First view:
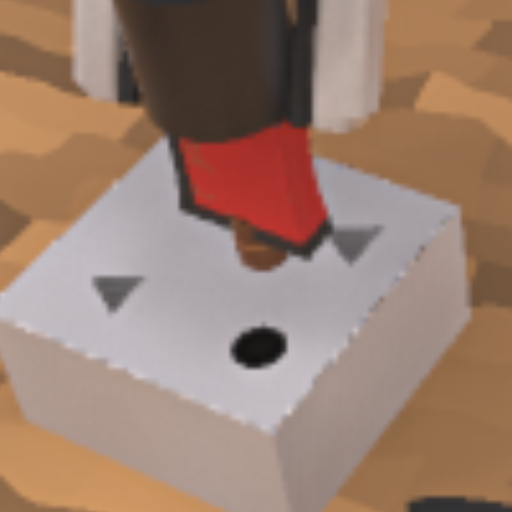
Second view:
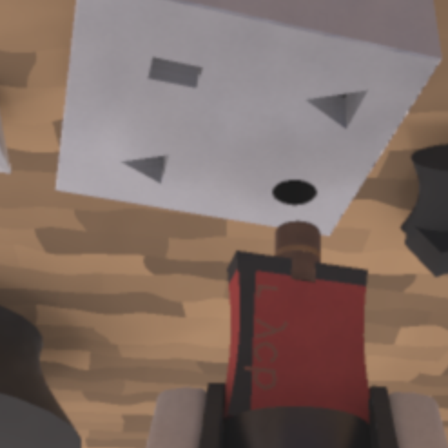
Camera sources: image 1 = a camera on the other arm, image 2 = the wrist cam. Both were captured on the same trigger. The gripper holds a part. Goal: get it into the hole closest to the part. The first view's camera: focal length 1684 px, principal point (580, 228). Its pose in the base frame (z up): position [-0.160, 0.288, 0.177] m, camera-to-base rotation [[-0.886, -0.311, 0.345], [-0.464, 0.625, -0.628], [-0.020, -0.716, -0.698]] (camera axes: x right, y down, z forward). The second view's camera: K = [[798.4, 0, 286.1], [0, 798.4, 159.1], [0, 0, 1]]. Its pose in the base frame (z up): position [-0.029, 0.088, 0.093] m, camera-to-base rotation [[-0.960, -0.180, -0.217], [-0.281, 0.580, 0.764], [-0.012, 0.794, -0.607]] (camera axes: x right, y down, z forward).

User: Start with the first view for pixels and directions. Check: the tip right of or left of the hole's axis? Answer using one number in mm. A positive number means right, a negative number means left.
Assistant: 3
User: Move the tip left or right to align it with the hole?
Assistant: Left
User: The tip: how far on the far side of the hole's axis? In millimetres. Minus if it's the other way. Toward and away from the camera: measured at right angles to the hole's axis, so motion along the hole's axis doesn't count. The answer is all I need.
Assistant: 5
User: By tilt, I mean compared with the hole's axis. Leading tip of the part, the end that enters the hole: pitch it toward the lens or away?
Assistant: Toward the lens
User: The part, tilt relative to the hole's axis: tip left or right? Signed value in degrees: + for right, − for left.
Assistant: 1
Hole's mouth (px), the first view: (259, 347)
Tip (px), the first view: (265, 252)
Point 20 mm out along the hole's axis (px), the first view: (232, 231)
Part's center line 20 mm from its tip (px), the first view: (235, 134)
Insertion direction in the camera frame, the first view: [0.02, 0.72, 0.70]
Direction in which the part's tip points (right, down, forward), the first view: [0.03, 0.68, 0.73]
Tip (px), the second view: (297, 231)
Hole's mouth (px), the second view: (294, 192)
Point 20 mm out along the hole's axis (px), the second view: (293, 310)
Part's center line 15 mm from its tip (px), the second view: (297, 333)
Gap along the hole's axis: 11 mm
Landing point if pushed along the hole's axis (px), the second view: (297, 169)
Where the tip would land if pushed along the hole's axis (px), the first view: (278, 312)
